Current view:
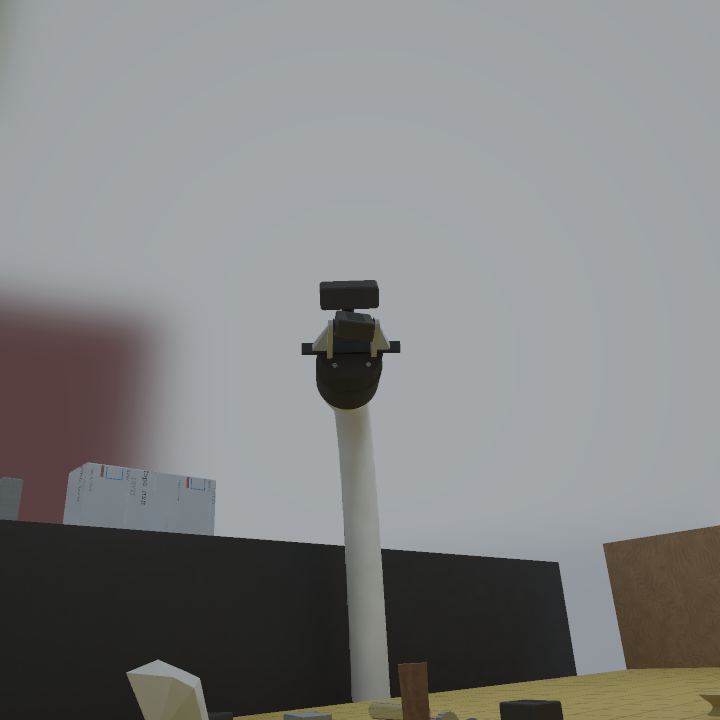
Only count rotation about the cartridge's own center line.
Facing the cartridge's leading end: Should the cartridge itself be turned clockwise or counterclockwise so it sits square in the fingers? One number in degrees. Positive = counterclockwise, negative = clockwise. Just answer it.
9
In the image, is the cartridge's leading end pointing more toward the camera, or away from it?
toward
